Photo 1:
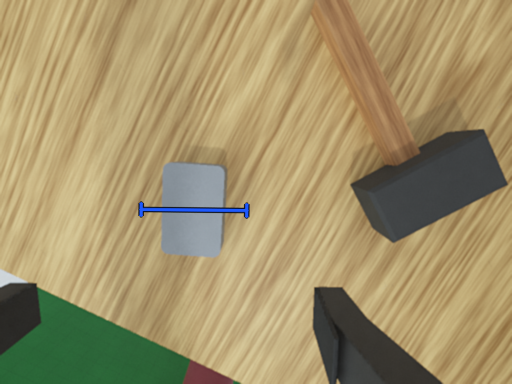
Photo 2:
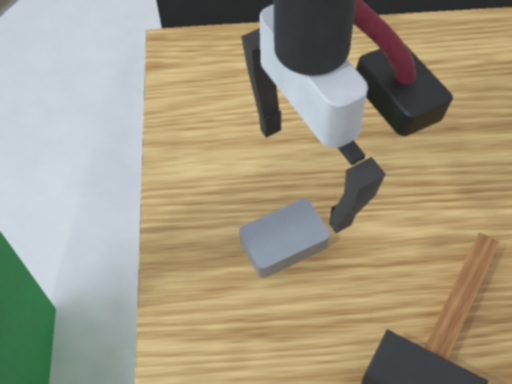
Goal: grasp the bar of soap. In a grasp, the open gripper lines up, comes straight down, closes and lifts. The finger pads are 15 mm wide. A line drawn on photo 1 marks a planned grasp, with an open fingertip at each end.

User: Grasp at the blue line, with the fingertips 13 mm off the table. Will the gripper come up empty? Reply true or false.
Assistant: false
